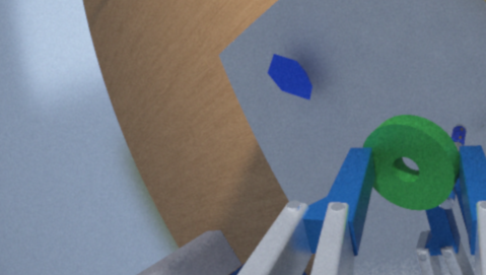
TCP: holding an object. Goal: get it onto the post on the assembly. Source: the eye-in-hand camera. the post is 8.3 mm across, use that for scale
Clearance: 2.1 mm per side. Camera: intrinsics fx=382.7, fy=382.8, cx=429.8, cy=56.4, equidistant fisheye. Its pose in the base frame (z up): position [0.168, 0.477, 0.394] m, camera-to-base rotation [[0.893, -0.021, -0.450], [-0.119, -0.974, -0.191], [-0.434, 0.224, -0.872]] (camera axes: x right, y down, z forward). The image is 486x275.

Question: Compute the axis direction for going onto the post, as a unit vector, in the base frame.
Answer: [-0.30, 0.05, -0.95]
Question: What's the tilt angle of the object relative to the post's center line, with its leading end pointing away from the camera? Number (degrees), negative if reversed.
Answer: -3
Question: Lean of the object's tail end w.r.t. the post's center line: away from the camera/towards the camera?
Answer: Away
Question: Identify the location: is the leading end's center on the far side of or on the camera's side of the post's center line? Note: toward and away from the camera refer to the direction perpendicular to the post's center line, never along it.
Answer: Camera's side
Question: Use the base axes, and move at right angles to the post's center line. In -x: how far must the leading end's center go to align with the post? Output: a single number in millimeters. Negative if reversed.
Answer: -8.8
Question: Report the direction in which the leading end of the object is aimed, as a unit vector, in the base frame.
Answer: [-0.10, 0.03, -0.99]
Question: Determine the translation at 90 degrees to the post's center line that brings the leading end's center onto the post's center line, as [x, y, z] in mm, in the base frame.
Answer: [8.8, -32.3, -4.2]
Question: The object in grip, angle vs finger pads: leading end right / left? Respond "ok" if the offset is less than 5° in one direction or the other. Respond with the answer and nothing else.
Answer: Right
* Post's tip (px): [445, 204]
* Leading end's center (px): [414, 158]
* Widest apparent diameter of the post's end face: 12 px
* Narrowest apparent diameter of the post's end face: 9 px
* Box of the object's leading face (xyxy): [372, 114, 460, 197]
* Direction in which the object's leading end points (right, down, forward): [0.33, -0.25, 0.91]
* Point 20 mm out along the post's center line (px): [441, 229]
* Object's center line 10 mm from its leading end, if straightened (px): [410, 169]
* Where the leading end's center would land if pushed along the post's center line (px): [418, 149]
